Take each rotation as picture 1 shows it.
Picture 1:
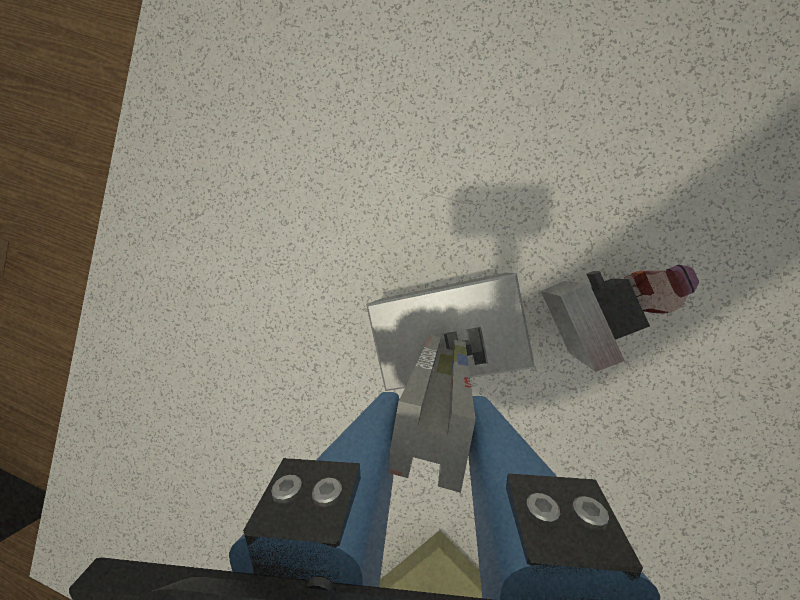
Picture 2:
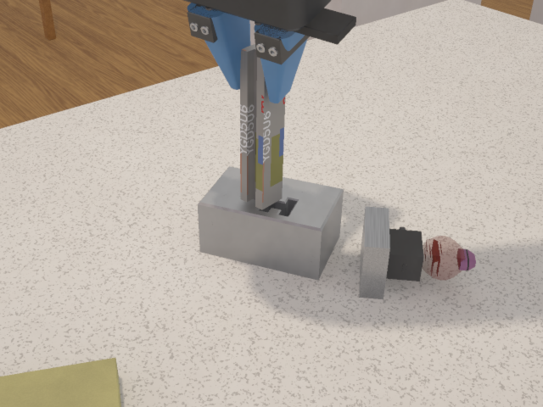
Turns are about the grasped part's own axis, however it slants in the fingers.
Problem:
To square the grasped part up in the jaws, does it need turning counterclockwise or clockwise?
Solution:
Counterclockwise
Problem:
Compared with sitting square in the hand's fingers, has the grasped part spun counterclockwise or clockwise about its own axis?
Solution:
Clockwise
